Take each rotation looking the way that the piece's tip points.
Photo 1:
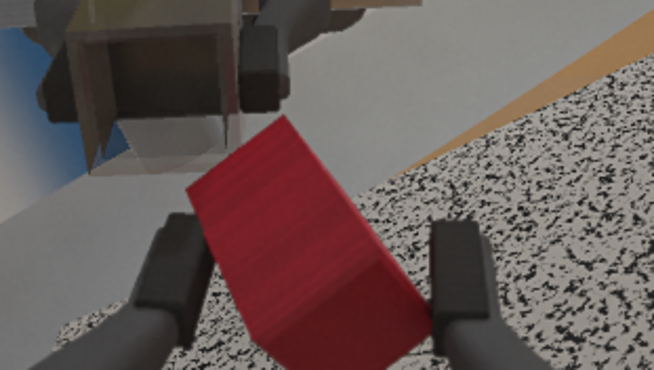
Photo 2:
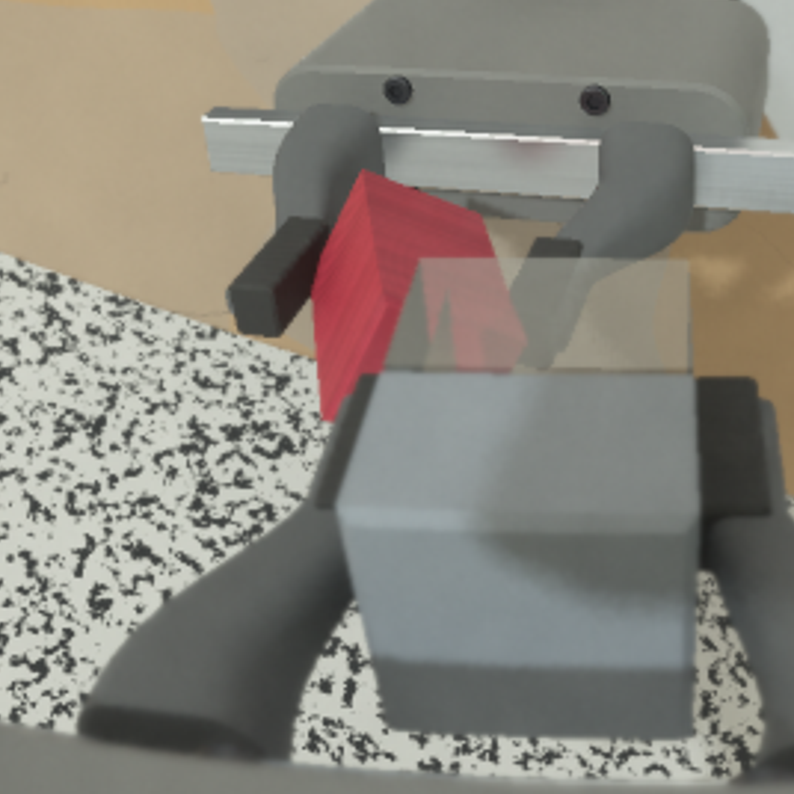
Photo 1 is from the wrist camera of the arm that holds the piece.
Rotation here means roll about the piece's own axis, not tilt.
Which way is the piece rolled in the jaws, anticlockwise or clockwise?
Anticlockwise

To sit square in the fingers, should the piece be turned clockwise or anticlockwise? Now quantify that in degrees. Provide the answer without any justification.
30° clockwise
